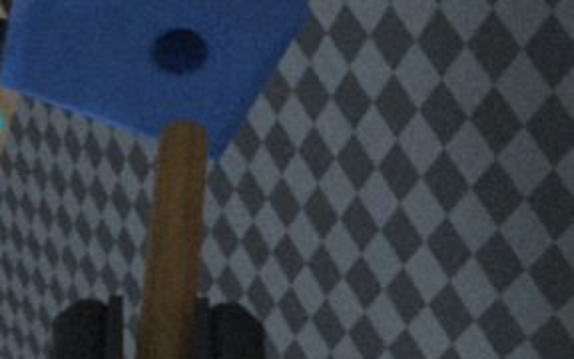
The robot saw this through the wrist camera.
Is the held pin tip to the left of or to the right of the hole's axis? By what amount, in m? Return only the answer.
0.000 m

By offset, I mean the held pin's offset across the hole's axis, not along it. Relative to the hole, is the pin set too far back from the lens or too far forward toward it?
Too far back from the lens, 2 mm.

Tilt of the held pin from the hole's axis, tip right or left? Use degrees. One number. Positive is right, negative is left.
+3

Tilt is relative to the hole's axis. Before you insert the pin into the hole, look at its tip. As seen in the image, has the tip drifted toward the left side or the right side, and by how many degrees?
The right side, 3 degrees

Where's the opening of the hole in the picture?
(180, 54)

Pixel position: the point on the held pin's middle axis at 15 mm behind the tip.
(173, 249)

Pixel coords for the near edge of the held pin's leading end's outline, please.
(183, 117)

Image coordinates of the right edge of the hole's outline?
(208, 54)

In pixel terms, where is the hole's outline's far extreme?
(180, 77)

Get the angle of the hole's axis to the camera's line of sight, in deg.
35

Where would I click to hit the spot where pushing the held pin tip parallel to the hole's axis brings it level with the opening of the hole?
(184, 71)

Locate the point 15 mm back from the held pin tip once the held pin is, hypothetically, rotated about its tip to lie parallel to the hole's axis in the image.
(182, 250)
